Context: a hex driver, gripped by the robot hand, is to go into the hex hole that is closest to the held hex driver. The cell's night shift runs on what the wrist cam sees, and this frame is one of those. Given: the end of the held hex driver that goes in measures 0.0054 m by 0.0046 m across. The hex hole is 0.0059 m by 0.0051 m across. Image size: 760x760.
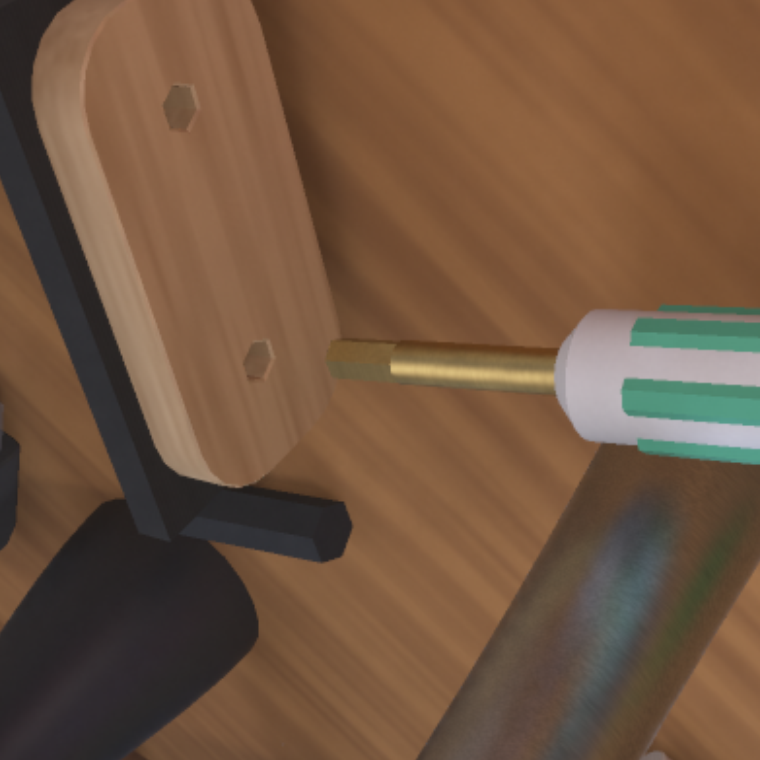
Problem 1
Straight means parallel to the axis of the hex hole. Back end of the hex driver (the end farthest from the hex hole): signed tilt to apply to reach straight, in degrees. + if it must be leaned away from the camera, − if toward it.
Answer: 3°

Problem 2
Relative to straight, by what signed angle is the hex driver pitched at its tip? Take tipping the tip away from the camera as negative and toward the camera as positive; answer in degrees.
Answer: -3°

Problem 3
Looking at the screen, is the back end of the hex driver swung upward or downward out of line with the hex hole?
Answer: upward

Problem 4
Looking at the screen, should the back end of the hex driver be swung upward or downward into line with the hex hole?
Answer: downward

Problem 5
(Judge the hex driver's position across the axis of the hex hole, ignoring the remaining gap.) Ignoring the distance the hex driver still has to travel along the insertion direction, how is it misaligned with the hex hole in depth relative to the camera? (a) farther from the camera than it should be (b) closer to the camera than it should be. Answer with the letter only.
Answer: b

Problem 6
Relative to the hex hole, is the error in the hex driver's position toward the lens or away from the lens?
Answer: Toward the lens

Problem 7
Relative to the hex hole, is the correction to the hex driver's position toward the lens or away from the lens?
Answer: Away from the lens

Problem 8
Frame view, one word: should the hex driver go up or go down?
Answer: down

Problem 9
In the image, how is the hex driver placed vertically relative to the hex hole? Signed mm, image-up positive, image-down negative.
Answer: +2.3 mm

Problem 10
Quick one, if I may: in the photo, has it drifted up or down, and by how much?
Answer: Up, 2.3 mm
